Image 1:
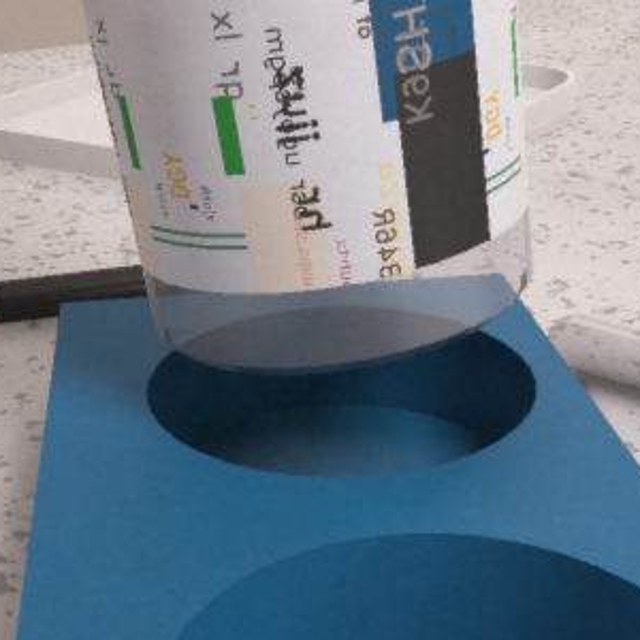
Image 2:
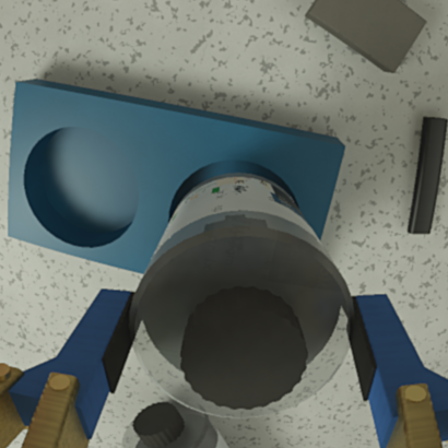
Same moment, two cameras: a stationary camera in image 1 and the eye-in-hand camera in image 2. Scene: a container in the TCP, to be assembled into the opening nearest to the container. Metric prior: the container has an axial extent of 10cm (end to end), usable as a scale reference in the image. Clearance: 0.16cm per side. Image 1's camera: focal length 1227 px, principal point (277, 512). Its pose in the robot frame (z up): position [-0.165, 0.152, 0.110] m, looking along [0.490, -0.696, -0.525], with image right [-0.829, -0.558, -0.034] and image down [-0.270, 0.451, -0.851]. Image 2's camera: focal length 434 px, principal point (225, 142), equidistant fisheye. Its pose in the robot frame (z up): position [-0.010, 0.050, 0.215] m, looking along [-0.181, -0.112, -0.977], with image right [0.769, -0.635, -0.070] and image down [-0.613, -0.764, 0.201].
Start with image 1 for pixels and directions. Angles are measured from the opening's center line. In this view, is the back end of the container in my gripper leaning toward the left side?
Yes

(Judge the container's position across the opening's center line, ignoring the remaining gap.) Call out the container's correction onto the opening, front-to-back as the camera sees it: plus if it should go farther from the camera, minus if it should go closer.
-2.4 mm

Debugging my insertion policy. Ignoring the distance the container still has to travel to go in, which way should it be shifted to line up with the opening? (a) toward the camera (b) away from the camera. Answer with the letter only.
a

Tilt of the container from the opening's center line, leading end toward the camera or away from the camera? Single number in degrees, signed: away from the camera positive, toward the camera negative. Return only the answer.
-1.1

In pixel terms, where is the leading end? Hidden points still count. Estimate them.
(342, 298)

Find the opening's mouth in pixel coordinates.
(339, 380)

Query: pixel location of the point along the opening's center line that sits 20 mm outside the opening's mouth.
(339, 264)

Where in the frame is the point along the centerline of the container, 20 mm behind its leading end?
(324, 175)

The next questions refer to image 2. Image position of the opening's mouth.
(234, 224)

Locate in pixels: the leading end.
(237, 238)

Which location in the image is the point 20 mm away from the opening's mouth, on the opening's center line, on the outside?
(231, 241)

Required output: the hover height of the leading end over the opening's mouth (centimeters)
1.35

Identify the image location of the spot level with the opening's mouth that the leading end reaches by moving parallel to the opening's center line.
(238, 226)

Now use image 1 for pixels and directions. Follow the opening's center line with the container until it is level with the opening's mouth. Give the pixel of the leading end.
(342, 374)

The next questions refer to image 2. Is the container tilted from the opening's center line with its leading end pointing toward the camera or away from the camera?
Away
